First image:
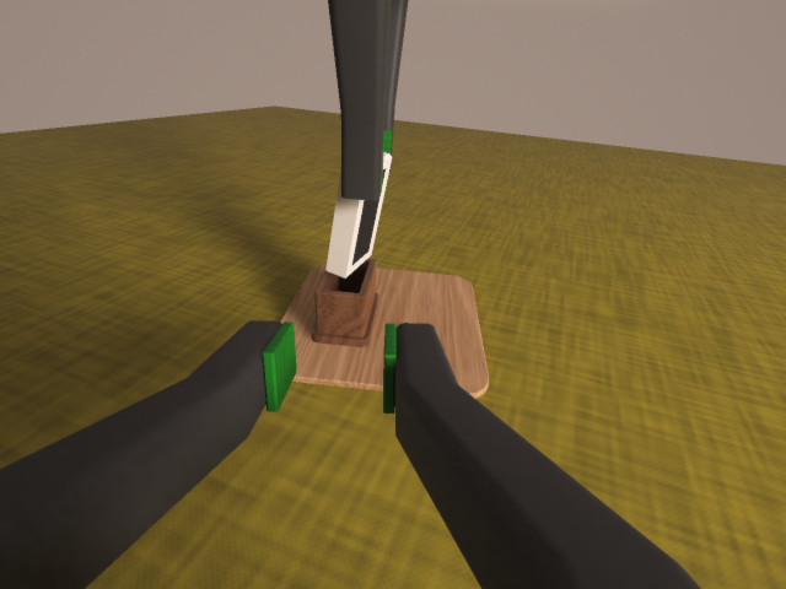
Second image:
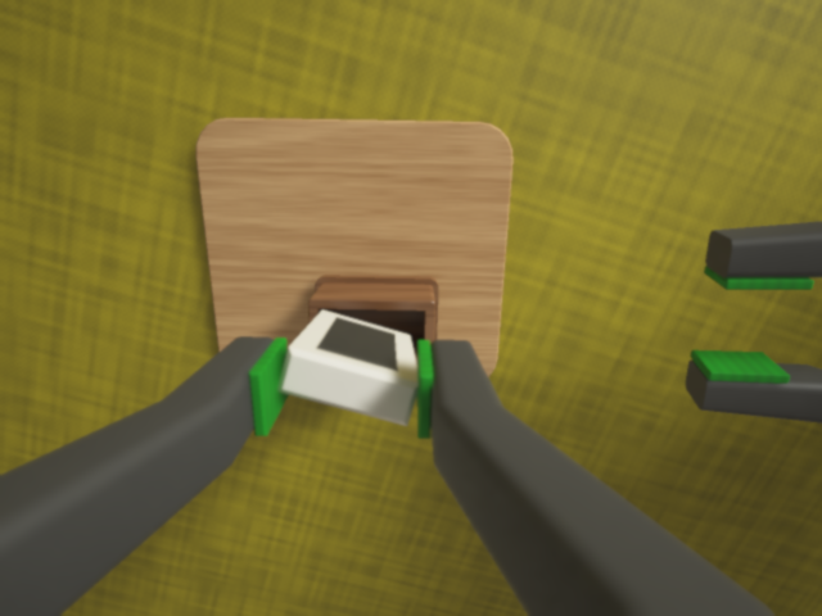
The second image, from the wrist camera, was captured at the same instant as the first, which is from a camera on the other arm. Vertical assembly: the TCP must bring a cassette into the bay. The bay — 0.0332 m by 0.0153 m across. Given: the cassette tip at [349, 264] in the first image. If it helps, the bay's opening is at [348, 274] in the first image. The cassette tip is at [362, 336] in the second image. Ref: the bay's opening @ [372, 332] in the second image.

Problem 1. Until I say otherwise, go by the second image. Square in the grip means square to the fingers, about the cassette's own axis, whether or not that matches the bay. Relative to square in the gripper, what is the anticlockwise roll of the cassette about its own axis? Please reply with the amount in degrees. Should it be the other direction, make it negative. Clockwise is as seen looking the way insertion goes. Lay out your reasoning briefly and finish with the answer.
Across its tip, its midline runs from [322, 325] to [401, 348]
Square in the fingers, that would run from [320, 336] to [403, 337]
So it's rolled about 16° clockwise
=> -16
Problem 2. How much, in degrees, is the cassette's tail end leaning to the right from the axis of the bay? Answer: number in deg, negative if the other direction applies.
1
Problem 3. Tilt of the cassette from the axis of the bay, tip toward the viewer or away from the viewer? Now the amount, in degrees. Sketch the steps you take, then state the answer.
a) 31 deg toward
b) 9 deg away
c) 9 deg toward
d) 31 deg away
Tip at [362, 336]
30 mm back along its center line: [355, 363]
If it were straight, that would be at [349, 381]
The difference has a component of 18.3 px toward the viewer
At about 3.77 px/mm, that's 18.3 / 3.77 = 4.9 mm
Its tail end leans asin(4.9 / 30) = 9° that way, so its tip points away from the viewer
=> b
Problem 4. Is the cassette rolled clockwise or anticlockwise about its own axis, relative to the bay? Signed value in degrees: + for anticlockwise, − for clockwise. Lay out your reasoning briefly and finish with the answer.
Across its tip, its midline runs from [322, 325] to [401, 348]
Matched to the bay, that would run from [320, 336] to [403, 336]
So it's rolled about 16° clockwise
=> -16
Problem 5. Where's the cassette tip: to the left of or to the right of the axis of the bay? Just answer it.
Left
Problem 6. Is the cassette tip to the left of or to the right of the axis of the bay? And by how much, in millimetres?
2.6 mm left
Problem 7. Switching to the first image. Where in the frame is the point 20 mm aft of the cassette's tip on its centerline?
[356, 224]
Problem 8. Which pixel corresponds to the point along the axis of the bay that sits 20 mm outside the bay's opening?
[348, 232]
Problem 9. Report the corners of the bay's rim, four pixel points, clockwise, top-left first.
[338, 257], [369, 260], [359, 293], [322, 289]
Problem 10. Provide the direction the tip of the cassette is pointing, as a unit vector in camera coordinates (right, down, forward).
[-0.21, 0.82, 0.53]
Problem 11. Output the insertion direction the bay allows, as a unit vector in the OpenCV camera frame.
[-0.06, 0.87, 0.49]
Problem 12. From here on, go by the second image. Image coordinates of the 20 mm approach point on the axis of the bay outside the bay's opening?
[365, 358]
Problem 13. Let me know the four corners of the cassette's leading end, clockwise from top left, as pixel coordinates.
[325, 314], [405, 337], [398, 358], [319, 336]
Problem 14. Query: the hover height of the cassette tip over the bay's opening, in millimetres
3.6
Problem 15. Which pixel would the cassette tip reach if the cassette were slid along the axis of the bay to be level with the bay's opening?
[363, 332]
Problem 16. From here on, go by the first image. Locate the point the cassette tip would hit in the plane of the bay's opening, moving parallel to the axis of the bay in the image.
[349, 271]
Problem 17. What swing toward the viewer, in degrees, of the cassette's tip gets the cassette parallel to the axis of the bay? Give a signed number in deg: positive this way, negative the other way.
4
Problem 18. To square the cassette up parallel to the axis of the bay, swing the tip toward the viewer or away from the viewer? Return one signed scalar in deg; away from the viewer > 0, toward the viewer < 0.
-4
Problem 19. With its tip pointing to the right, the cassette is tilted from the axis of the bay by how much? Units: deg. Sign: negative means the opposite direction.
-8
